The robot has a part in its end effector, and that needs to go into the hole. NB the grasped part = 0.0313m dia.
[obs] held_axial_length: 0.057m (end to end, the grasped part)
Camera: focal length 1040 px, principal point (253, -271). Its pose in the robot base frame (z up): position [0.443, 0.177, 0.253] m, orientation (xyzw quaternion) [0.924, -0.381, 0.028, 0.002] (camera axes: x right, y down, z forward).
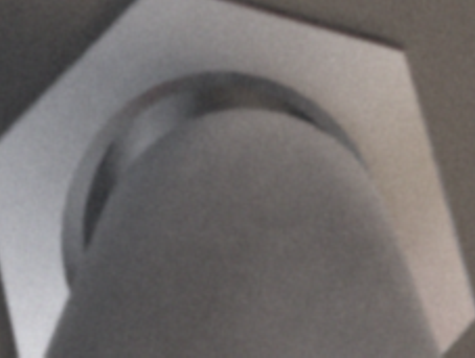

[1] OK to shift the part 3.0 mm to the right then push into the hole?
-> No. That move goes the wrong way. Tilt the part's back end 3° to the left, pivoting on its tip. Move the part 3.0 mm to the left. Then push it straight in.
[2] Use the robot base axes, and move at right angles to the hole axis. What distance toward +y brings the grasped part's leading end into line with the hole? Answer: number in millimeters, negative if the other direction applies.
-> 2.1
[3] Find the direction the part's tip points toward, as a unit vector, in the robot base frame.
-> [-0.03, -0.11, -0.99]
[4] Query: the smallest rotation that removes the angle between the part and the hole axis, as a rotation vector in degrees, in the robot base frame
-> [-2, -2, 0]
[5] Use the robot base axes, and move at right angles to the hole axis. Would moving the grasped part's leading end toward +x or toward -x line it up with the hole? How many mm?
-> -x, 2.1 mm
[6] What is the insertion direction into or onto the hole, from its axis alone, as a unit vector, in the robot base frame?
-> [0.00, -0.14, -0.99]
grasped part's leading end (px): (245, 268)
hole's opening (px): (222, 239)
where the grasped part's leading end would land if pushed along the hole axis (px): (249, 240)
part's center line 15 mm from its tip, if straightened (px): (236, 336)
